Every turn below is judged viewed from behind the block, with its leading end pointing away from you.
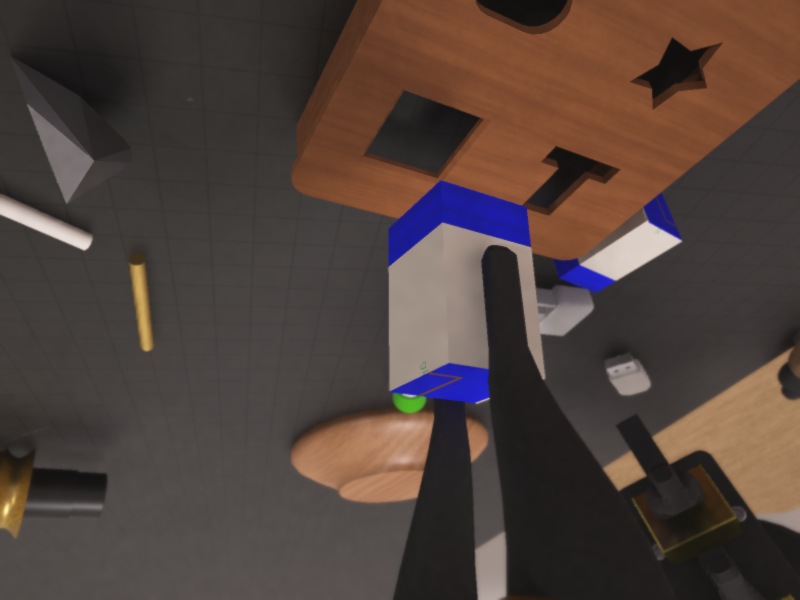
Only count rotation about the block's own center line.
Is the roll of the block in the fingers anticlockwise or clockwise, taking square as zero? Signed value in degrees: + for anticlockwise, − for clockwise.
-13.6
